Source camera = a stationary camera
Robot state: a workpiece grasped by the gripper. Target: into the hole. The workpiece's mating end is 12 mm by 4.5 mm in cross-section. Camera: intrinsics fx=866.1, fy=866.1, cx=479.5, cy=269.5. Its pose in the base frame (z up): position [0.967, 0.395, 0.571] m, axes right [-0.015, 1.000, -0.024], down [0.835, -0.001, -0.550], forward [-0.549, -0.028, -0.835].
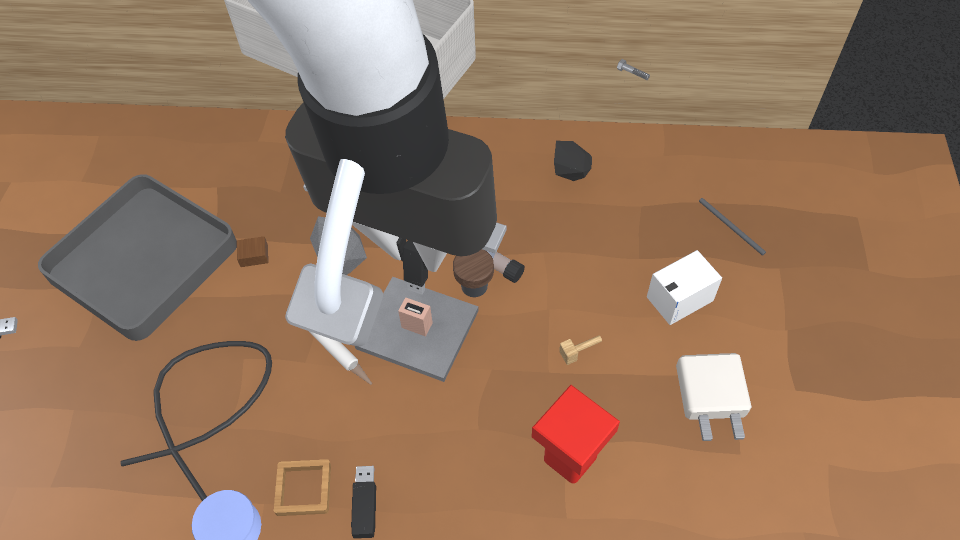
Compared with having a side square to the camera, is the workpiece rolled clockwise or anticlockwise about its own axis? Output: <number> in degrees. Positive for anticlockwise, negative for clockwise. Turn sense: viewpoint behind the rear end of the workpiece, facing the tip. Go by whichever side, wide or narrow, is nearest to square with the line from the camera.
-26

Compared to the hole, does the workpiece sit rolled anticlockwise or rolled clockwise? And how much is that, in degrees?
0 degrees

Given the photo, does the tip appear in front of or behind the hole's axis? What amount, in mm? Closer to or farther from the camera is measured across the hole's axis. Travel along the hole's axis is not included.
3.6 mm behind

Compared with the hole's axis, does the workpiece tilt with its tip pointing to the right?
No

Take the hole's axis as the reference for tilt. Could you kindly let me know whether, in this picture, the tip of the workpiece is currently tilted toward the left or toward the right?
The tip is tilted toward the left.

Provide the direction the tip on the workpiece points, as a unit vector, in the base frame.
[0.12, -0.07, -0.99]

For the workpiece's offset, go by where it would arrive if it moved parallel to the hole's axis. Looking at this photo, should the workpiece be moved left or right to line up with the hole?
It should be moved left.

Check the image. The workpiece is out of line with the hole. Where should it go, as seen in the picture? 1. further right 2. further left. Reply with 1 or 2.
2

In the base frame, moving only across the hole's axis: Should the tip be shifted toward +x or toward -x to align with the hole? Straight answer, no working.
+x

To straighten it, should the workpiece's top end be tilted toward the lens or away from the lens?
Toward the lens, 6 degrees.

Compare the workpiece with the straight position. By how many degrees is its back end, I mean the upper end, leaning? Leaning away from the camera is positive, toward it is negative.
+6°

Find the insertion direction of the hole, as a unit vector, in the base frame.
[0.00, 0.00, -1.00]

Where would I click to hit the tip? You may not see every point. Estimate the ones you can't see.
(415, 290)

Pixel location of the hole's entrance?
(414, 308)

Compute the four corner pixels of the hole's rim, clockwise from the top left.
(407, 303), (423, 308), (420, 313), (404, 308)

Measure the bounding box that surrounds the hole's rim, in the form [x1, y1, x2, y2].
[404, 303, 423, 313]

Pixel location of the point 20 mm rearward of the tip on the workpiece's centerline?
(415, 272)

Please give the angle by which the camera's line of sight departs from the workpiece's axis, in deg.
39

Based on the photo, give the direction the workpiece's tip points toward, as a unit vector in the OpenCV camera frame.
[-0.04, 0.64, 0.76]

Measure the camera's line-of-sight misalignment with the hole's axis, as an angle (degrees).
31

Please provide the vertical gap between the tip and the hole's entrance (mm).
18.5

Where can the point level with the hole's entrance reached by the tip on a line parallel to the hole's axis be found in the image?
(418, 303)

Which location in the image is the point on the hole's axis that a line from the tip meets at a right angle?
(411, 295)

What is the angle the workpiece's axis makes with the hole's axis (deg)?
8
